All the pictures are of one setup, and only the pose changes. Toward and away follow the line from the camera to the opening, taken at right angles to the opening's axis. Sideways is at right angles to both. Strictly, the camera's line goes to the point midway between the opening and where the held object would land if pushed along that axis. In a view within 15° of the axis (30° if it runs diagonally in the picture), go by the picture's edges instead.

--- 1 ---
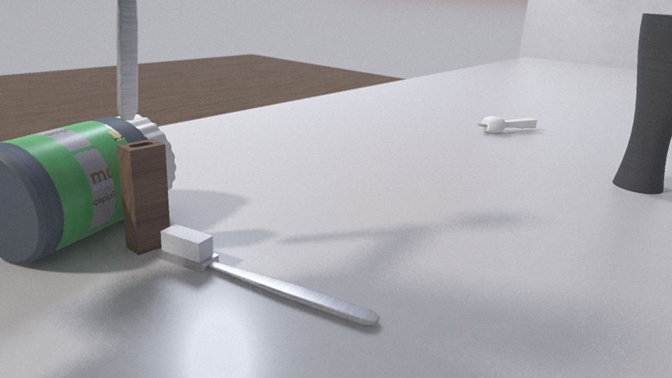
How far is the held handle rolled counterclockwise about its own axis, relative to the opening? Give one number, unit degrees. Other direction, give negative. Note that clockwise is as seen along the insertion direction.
+11

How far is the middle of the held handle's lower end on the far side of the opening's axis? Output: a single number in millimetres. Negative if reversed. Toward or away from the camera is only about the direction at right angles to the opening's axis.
-6.4

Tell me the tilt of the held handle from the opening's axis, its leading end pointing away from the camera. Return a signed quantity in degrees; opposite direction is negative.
0

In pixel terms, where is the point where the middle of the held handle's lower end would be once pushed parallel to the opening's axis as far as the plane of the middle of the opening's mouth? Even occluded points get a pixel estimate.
(130, 149)

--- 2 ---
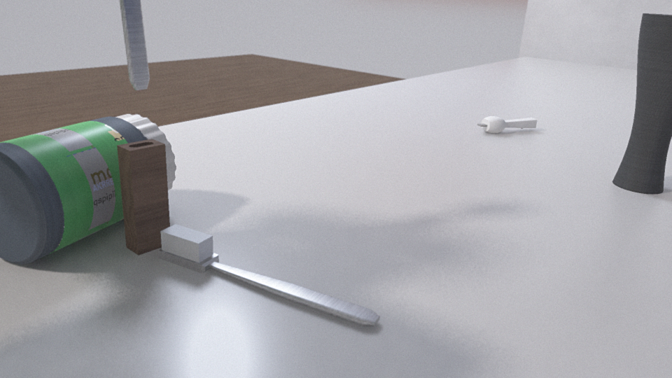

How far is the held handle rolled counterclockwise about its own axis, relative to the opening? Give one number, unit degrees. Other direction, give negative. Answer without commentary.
+9

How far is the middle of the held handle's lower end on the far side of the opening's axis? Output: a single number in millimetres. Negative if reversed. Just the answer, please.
-1.4

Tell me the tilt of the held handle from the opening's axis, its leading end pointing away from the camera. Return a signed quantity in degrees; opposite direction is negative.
-4

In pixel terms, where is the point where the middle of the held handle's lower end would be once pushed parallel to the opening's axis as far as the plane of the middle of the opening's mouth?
(145, 145)

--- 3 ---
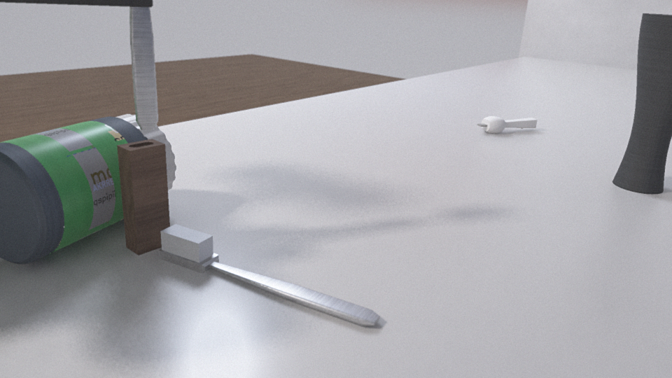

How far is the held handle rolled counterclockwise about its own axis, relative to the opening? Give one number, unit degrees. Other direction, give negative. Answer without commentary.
-24

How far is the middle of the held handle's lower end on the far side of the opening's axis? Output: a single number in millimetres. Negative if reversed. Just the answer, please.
+1.7

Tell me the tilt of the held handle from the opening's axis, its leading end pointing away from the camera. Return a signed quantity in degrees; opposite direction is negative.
+1

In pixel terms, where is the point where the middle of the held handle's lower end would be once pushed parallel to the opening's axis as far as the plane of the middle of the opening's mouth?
(148, 143)

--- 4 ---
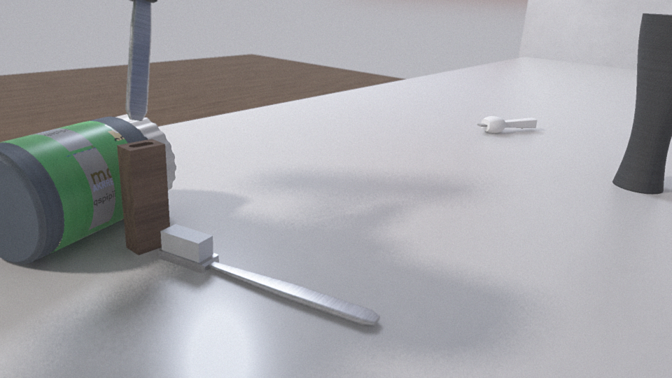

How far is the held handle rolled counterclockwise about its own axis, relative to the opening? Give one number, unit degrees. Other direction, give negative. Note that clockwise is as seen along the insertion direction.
-4

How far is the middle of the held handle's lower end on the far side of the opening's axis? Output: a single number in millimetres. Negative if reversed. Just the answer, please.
-1.0

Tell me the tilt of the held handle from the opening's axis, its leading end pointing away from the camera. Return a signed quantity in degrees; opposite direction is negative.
-20

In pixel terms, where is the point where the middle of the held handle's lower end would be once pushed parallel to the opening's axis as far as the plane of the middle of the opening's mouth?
(137, 145)

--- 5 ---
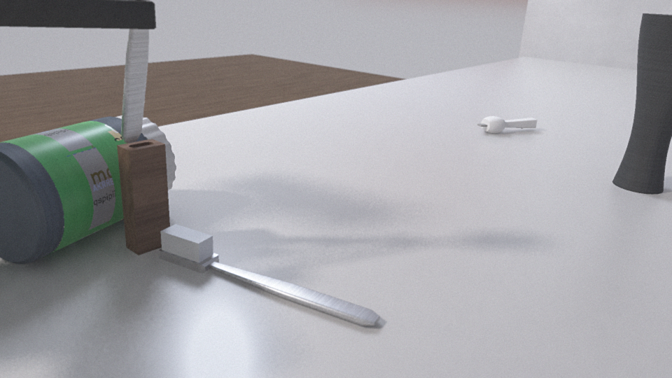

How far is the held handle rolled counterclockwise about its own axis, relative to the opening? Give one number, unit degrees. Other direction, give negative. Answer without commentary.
+3

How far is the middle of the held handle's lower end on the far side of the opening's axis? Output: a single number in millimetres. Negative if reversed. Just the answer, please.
-2.9

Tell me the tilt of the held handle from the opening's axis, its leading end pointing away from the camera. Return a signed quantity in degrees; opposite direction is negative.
+16

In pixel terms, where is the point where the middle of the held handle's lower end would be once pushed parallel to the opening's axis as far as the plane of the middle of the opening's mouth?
(131, 146)

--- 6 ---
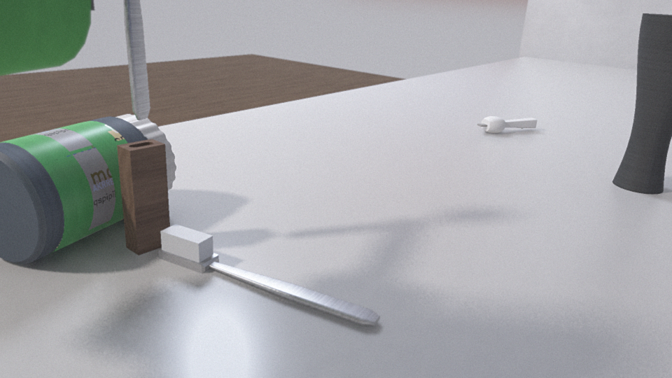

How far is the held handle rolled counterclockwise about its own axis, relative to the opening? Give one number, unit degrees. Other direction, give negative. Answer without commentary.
+22

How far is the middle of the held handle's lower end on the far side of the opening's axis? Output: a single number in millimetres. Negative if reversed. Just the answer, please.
-1.4

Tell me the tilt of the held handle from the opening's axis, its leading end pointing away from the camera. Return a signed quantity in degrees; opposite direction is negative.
-1

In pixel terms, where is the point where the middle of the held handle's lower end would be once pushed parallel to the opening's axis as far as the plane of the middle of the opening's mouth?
(144, 145)

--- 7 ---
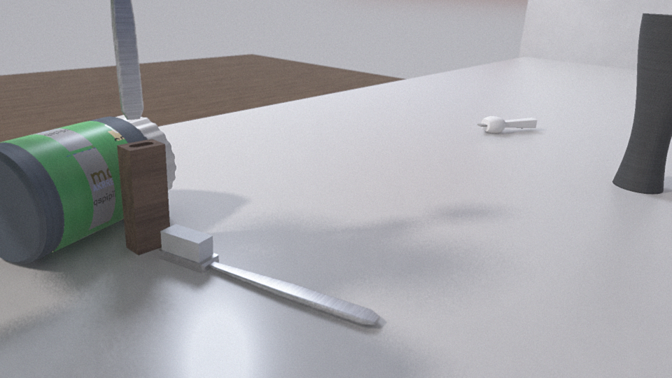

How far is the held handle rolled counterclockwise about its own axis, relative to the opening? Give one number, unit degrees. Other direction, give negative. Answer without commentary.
-9

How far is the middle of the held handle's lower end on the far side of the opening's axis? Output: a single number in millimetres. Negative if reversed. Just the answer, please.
-1.4

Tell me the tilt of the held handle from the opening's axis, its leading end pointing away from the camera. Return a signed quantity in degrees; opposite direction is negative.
-2

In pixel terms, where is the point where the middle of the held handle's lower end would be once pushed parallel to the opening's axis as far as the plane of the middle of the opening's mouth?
(135, 145)

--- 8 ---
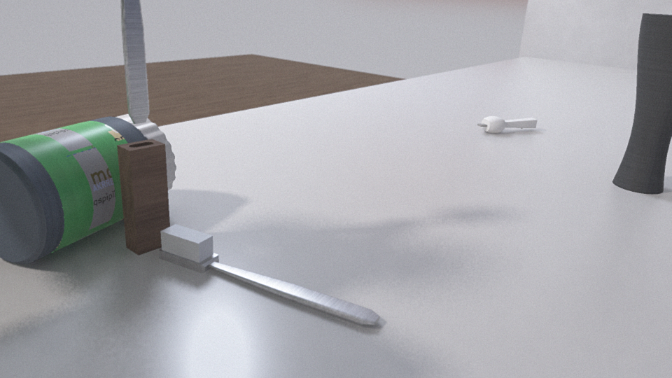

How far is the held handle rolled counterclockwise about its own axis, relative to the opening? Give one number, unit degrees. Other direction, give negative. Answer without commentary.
0

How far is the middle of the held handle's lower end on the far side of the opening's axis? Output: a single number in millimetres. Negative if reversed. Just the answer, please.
0.0

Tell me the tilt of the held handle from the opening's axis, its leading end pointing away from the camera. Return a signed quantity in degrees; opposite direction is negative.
0

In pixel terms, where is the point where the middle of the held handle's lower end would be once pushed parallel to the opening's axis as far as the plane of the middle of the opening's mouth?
(141, 144)
